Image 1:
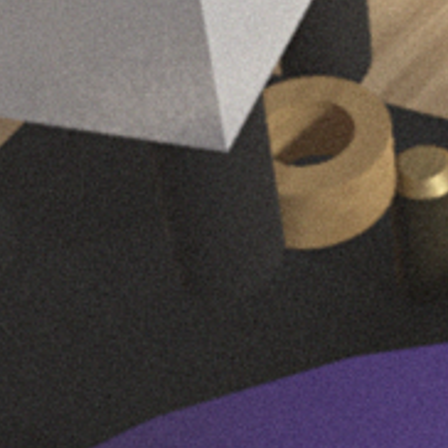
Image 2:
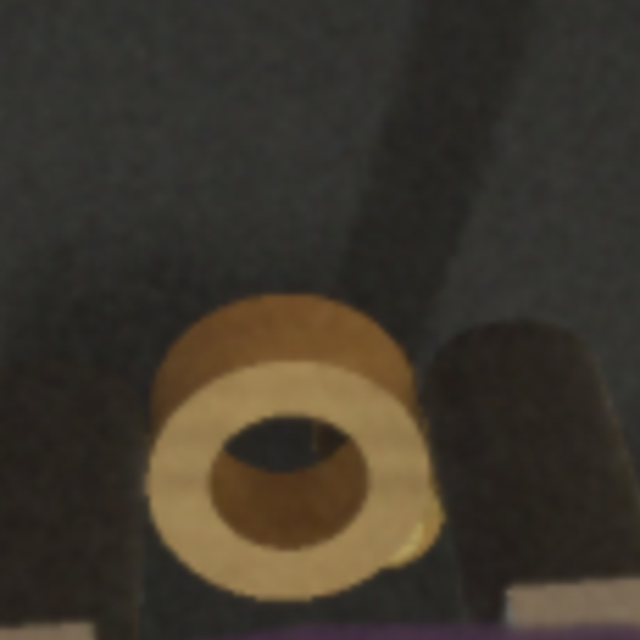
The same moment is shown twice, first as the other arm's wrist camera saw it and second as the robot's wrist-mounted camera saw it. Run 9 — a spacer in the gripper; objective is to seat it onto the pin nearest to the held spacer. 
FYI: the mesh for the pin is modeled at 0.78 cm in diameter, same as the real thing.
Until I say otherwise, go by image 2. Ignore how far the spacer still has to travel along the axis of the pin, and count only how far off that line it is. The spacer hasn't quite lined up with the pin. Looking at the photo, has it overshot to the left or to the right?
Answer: It has overshot to the left.

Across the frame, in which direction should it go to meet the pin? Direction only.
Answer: right

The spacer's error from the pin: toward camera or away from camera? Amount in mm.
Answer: Toward camera, 10.3 mm.

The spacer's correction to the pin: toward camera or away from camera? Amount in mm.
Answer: Away from camera, 10.3 mm.

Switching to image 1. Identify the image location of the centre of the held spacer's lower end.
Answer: (314, 187)

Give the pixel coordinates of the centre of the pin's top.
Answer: (423, 162)

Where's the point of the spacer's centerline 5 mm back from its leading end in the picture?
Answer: (310, 152)

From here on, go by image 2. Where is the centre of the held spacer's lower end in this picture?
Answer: (283, 408)

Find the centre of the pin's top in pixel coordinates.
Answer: (384, 531)

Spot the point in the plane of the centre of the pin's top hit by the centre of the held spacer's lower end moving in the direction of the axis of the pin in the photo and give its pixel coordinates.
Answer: (283, 406)

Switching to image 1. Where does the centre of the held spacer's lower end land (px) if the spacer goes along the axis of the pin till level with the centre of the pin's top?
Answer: (314, 188)
